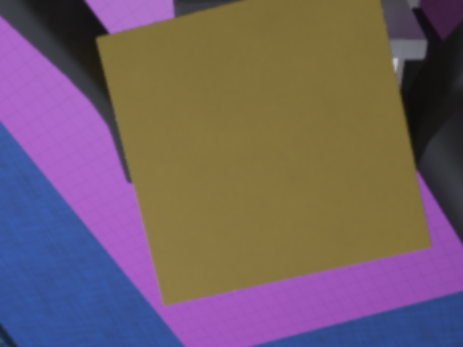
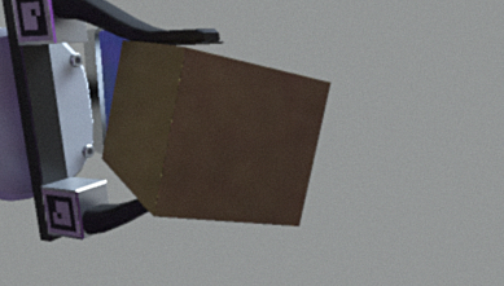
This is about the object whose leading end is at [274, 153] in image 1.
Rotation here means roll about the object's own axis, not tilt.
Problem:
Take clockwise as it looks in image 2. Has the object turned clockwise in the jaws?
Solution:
Yes
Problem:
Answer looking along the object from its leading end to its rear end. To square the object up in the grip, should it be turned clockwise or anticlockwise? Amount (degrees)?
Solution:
Anticlockwise, 16 degrees
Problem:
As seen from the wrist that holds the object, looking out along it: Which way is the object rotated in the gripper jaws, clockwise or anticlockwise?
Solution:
Anticlockwise
